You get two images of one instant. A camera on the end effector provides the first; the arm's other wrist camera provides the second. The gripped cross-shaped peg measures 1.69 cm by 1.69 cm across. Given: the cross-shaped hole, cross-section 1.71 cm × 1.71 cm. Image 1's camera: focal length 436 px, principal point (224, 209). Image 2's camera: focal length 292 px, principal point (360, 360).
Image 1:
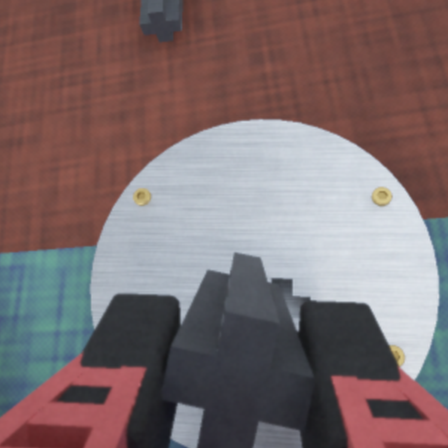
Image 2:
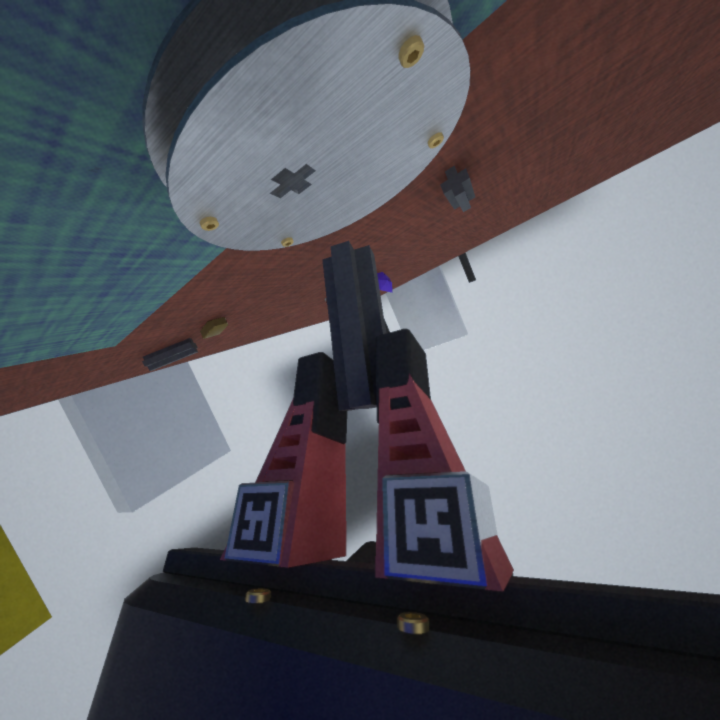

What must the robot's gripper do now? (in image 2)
Swing the gripped cross-shaped peg's tail end 14 degrees to the right and 19 degrees further from the camera, pivoting on its tip. Roll it 10 degrees anticlockwise, as seen from its tail end. Shift the gripped cross-shaped peg 7.5 mm to the left and 4.3 mm further from the camera. Then guide it straight in.
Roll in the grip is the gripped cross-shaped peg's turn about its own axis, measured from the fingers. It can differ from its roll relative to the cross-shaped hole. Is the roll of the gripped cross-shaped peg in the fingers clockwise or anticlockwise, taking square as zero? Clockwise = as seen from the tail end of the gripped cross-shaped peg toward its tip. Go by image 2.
Clockwise
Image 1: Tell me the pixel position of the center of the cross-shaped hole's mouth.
(281, 306)
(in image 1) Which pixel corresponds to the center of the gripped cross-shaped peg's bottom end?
(240, 290)
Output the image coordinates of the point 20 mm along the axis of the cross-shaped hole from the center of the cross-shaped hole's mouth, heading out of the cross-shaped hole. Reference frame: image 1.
(279, 294)
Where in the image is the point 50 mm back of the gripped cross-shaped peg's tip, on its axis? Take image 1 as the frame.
(237, 383)
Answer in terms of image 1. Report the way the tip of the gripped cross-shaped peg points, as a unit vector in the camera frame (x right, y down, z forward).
[0.04, -0.03, 1.00]
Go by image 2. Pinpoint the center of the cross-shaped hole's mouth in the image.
(292, 182)
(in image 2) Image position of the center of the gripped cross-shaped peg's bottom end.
(348, 257)
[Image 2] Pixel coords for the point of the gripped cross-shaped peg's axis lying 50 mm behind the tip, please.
(367, 402)
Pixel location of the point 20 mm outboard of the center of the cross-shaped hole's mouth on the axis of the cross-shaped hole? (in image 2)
(315, 235)
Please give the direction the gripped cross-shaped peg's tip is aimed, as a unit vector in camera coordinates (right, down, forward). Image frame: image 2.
[-0.13, -0.97, 0.23]
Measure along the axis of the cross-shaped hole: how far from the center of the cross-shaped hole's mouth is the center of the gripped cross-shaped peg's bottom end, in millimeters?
32.6 mm
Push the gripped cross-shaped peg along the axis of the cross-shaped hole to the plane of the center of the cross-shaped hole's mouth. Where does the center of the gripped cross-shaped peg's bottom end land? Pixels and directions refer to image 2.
(309, 165)
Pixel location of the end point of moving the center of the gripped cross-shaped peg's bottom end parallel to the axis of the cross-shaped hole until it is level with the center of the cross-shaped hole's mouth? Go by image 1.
(252, 309)
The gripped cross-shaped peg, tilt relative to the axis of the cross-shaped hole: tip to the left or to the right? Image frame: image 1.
Left
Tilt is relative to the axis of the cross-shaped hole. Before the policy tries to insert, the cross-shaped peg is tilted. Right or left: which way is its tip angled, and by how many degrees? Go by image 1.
Left, 6 degrees
